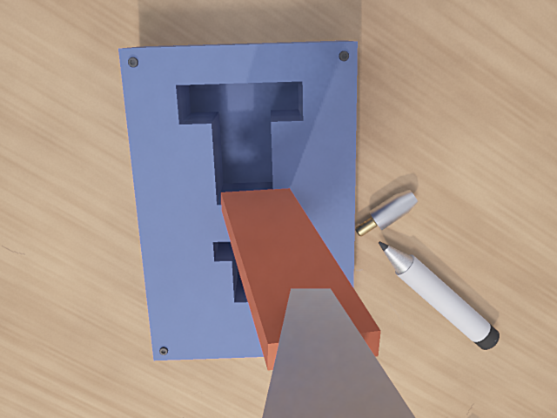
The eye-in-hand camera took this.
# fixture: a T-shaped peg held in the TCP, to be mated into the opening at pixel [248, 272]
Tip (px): [255, 222]
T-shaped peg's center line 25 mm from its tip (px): [266, 248]
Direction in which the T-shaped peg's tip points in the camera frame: [-0.21, -0.39, 0.90]
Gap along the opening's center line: 9 mm
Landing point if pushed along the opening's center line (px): [256, 215]
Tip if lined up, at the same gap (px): [247, 280]

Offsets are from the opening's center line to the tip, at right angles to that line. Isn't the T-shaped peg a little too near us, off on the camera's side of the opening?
Yes

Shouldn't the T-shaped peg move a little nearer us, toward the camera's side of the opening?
No

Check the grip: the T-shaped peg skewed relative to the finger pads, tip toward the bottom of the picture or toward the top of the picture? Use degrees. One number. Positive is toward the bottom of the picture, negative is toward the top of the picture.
-8

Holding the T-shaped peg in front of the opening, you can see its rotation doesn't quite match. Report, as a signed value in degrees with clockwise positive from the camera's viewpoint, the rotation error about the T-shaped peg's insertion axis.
+2 degrees

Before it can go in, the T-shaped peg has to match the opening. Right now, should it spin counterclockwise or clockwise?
counterclockwise

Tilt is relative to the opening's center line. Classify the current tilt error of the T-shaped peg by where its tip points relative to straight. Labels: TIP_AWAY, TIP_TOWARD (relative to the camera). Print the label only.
TIP_TOWARD

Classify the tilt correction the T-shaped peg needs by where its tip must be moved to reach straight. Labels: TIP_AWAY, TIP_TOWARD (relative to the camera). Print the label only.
TIP_AWAY

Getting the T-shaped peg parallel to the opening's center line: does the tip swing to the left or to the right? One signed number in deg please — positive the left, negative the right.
-11

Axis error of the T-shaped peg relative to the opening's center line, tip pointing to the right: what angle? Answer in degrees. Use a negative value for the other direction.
-11
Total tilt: 12°
